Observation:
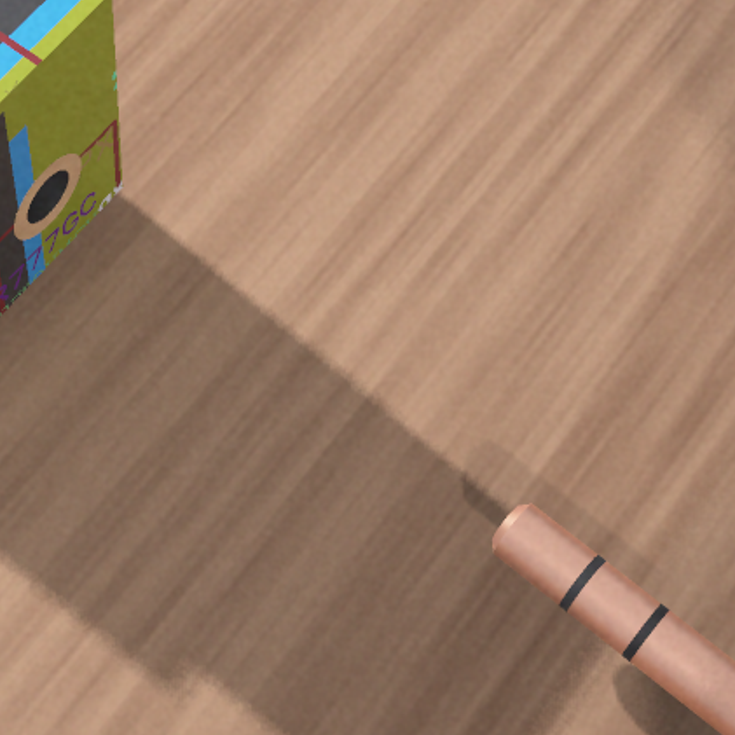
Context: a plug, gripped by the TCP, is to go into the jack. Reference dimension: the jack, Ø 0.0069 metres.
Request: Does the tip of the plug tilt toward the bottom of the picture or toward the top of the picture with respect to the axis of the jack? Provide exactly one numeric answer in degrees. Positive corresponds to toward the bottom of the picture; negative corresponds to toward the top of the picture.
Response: -3

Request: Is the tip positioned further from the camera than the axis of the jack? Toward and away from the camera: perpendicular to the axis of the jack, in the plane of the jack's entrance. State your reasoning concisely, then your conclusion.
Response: Tip at (505, 522), jack at (47, 196)
Gap along the axis ≈ 58.6 mm
Pushed straight in, it lands at (60, 207)
Its miss has a component of 16.5 px further from the camera
Scale that way ≈ 3.39 px/mm
Offset = 16.5 / 3.39 = 4.9 mm
=> Yes
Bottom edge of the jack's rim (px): (29, 222)
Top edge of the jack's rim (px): (66, 170)
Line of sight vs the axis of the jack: 68°
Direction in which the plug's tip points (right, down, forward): [-0.75, -0.57, 0.34]
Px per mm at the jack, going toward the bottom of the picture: 9.3
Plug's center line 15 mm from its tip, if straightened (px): (633, 613)
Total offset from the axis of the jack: 4.9 mm
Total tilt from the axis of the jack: 3°
